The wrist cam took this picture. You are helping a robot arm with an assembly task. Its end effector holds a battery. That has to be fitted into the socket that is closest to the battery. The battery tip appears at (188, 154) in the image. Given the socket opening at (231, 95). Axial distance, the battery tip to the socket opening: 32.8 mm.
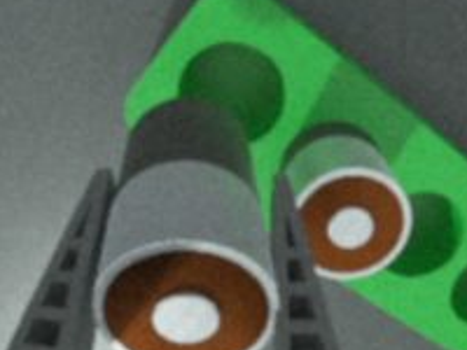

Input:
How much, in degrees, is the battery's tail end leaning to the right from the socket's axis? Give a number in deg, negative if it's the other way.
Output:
7
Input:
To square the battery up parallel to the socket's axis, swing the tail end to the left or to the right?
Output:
left
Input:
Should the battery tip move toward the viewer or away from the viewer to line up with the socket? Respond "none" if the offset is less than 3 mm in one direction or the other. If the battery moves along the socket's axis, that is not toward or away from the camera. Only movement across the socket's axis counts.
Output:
toward
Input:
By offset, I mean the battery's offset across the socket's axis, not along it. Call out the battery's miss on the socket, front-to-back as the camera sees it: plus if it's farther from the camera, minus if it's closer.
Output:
+10 mm
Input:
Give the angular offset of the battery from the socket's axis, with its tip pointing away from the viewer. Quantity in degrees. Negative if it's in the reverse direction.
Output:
-7
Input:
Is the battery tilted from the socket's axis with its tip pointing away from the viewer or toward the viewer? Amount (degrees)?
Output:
7 degrees toward
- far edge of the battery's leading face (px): (175, 204)
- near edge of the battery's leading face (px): (202, 97)
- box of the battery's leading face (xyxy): [126, 96, 250, 206]
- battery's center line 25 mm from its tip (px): (187, 205)
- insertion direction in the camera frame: [0.00, -0.22, 0.98]
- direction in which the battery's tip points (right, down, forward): [-0.09, -0.36, 0.93]
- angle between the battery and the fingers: 20 degrees
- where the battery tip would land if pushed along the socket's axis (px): (199, 119)
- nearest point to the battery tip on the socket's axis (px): (226, 126)
